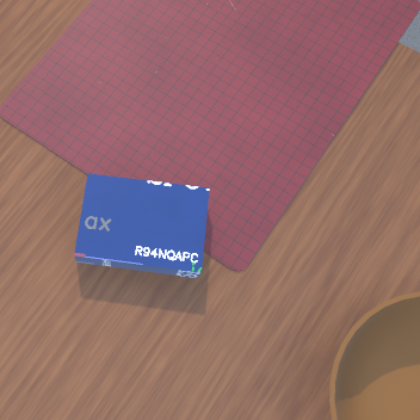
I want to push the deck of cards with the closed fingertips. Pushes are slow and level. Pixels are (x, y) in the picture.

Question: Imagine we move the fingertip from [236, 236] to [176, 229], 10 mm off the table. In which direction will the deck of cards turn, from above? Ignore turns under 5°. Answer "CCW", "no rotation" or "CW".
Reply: no rotation
